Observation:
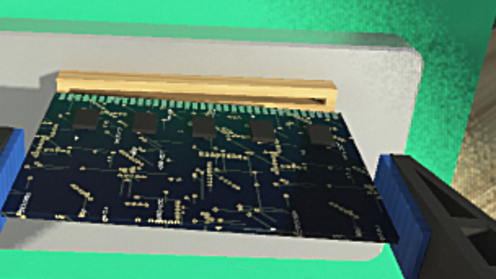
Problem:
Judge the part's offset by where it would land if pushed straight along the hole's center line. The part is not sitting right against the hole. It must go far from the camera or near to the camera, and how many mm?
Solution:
Far from the camera, by 6 mm.
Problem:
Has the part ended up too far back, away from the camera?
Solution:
No
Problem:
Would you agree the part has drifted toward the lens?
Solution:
Yes
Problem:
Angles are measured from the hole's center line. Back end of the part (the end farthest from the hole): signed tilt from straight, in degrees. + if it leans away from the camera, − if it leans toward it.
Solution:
2°
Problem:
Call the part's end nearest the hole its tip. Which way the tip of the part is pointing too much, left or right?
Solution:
It points too much to the right.
